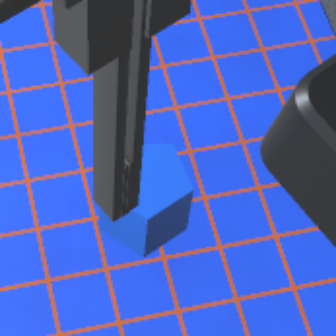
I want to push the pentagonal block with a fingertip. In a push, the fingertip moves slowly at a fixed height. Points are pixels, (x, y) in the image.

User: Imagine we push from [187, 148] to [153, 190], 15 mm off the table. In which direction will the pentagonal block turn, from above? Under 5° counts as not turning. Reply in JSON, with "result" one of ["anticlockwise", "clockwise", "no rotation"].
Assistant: {"result": "no rotation"}
